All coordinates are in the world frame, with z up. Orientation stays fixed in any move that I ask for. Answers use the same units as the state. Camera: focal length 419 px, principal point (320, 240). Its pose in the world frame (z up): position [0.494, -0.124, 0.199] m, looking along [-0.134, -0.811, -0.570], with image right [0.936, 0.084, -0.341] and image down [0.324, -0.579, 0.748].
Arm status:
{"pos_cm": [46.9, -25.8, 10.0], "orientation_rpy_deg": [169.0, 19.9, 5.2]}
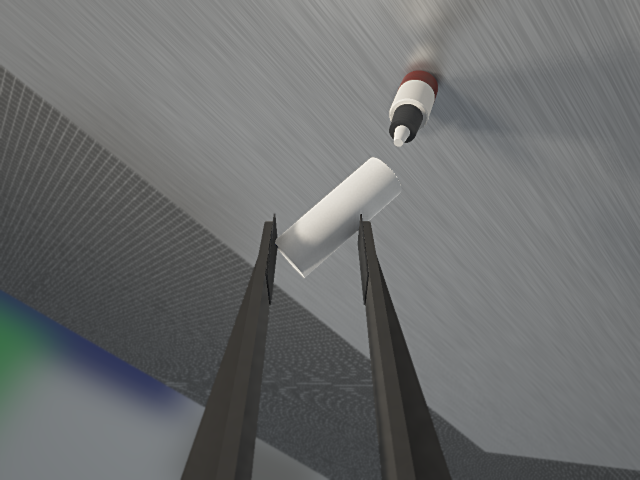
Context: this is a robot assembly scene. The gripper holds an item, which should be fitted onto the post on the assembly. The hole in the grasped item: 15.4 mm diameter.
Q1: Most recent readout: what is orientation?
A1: [169.0, 19.9, 5.2]
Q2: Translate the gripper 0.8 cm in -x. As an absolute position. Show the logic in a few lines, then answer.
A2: Now at [46.9, -25.8, 10.0]
Move by [-0.8, 0.0, 0.0]
x: 46.9 - 0.8 = 46.1
y: -25.8 + 0.0 = -25.8
z: 10.0 + 0.0 = 10.0
So: [46.1, -25.8, 10.0]
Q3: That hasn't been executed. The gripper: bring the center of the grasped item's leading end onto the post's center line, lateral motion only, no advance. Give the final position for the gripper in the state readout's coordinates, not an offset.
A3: [46.9, -26.0, 10.0]
